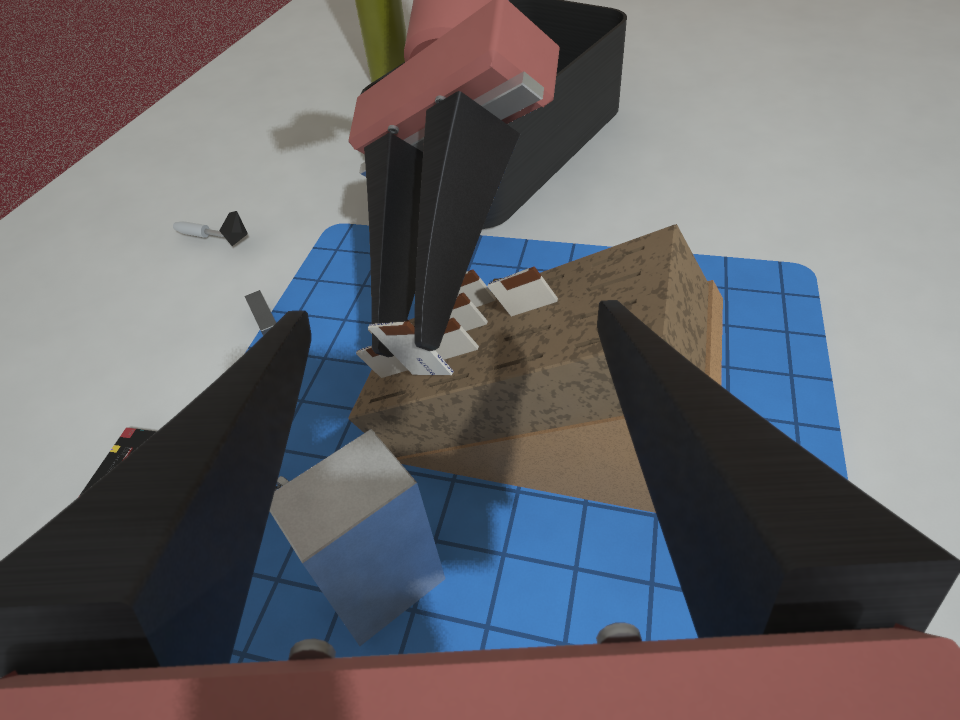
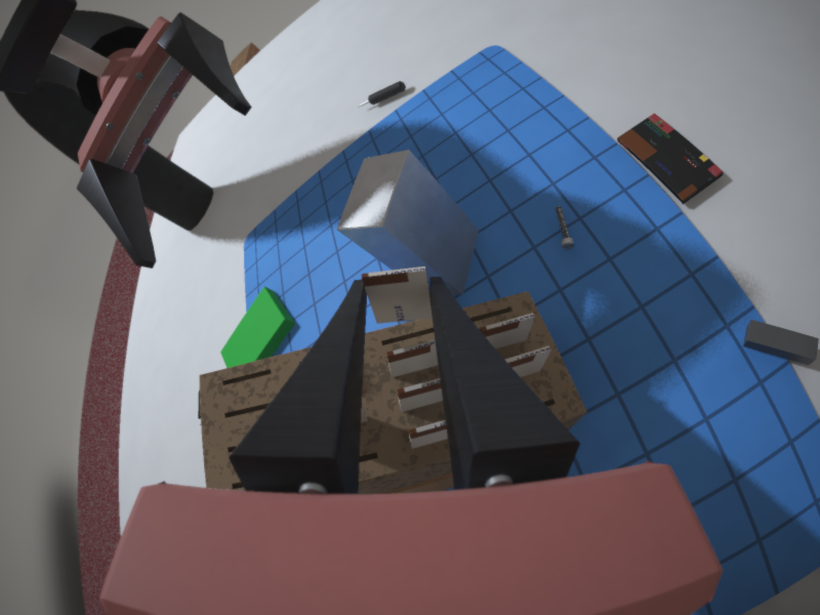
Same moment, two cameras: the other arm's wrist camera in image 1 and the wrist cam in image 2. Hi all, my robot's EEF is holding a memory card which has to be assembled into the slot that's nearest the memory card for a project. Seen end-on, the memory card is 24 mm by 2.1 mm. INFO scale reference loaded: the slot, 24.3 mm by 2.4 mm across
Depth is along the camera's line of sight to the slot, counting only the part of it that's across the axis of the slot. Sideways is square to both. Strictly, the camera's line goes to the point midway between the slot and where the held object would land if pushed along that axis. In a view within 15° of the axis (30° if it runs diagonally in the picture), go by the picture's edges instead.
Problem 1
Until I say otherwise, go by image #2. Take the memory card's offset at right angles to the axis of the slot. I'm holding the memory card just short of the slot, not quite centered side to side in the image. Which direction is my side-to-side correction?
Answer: Rightward.

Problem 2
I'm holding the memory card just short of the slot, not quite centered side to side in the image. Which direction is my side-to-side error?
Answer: Leftward.

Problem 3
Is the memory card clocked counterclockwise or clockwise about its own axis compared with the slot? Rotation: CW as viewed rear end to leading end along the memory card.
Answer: clockwise

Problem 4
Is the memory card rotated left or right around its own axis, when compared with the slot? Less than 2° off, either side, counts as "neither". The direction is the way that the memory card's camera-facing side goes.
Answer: left

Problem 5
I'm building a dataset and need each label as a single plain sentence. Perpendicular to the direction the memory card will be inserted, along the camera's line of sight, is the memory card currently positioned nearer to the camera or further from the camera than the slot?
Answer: It is positioned further from the camera.

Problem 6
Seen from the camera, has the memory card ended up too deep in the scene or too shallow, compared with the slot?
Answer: Too deep

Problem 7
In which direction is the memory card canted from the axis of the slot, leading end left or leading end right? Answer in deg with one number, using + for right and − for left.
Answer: +4

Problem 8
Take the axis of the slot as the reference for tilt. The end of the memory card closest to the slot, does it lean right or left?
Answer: It leans right.

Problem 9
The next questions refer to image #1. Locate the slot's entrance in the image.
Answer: (447, 380)

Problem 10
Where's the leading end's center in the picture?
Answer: (432, 373)

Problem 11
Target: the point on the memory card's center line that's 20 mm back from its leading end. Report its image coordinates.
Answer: (405, 343)

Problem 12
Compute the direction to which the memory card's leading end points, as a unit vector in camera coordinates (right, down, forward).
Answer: [0.52, 0.62, 0.58]

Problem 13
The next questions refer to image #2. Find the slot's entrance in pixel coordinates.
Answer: (408, 336)

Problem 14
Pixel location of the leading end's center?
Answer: (404, 319)

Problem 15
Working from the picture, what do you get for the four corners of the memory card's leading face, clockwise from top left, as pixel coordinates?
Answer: (377, 319), (432, 314), (432, 318), (377, 324)

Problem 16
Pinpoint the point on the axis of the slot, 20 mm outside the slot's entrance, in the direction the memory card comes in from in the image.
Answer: (406, 311)

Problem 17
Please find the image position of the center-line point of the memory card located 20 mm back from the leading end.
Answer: (397, 291)

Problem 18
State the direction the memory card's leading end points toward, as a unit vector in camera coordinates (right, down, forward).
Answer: [0.11, 0.55, 0.83]

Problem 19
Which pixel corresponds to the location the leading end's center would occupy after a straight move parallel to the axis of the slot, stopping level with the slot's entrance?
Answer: (405, 330)

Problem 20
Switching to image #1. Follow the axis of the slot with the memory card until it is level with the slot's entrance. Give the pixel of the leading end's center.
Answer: (445, 386)
